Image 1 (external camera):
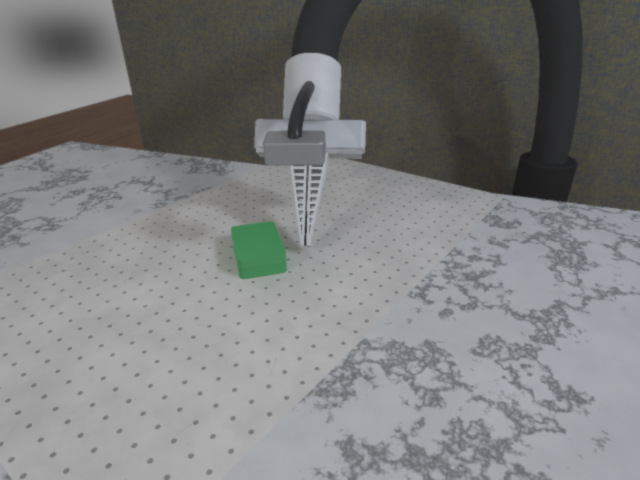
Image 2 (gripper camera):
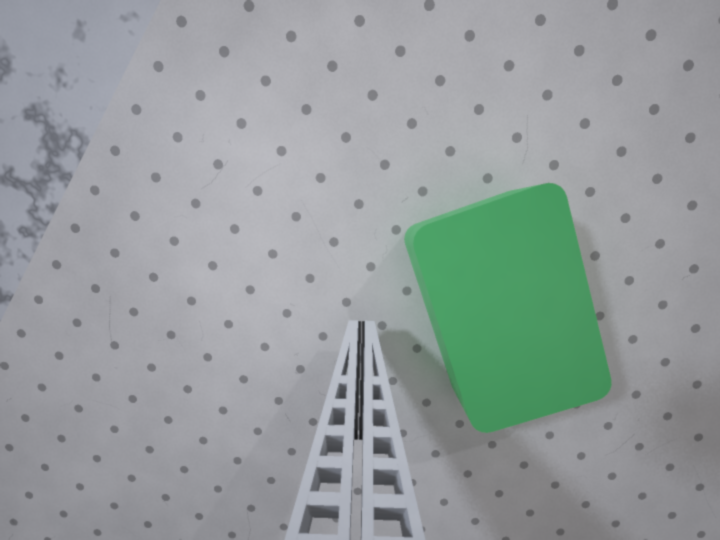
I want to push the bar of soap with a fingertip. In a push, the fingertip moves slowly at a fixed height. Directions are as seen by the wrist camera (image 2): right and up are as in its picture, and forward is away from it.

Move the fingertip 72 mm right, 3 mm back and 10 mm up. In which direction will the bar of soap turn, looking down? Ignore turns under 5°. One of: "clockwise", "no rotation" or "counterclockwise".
no rotation

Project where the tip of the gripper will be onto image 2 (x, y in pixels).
[542, 302]

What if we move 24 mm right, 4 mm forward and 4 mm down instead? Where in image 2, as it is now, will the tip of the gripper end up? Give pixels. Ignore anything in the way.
[418, 334]

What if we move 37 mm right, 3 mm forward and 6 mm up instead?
[451, 310]

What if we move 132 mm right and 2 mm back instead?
[693, 328]

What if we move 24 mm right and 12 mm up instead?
[421, 298]
